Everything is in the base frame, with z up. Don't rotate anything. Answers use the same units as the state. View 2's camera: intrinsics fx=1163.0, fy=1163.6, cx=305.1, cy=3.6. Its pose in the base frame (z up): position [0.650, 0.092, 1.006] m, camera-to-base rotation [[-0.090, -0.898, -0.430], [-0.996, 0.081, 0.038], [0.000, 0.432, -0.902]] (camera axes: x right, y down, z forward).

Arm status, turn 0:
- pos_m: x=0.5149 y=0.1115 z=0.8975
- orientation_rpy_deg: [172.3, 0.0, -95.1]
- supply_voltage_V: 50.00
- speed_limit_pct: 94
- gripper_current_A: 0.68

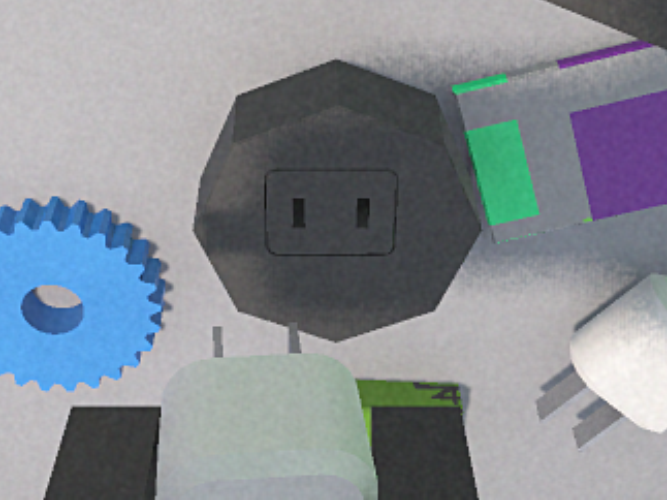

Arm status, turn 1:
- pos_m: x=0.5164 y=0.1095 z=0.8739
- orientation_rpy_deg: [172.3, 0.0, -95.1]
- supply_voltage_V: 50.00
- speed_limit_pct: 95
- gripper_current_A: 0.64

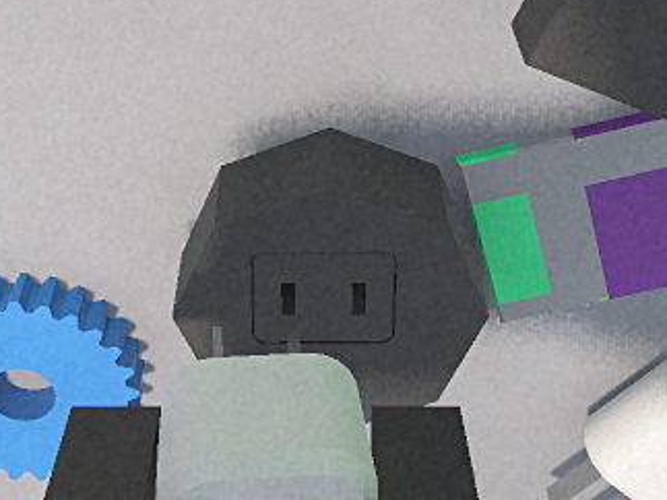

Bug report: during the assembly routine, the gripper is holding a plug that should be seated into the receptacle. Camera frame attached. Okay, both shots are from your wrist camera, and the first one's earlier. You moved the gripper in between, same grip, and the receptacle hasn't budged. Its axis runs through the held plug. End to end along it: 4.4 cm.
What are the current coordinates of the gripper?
x=0.5164 y=0.1095 z=0.8739
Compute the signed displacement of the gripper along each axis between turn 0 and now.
x=0.0015 y=-0.0020 z=-0.0236
